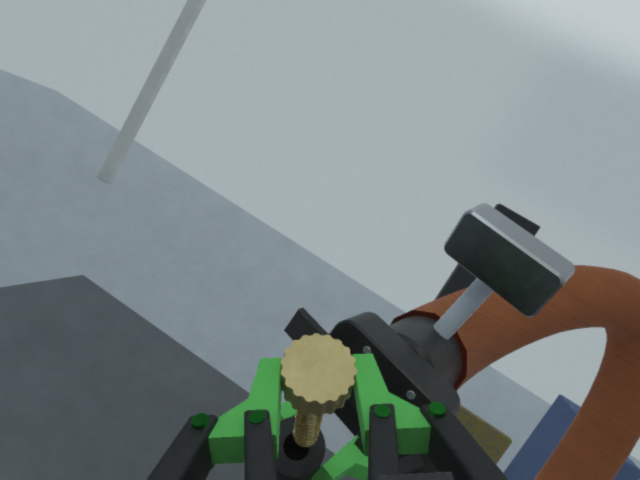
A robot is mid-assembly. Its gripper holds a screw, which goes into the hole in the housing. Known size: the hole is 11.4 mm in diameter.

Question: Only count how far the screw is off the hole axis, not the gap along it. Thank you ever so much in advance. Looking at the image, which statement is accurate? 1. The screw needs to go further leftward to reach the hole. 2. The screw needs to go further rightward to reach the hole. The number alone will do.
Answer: 1
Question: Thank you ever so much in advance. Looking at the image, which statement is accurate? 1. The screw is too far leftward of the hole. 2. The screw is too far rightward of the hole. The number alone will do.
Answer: 2
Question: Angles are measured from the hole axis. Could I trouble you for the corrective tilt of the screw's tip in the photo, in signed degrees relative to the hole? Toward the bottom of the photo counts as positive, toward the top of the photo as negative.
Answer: -7°
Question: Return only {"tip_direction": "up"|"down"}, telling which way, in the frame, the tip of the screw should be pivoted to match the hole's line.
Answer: {"tip_direction": "up"}
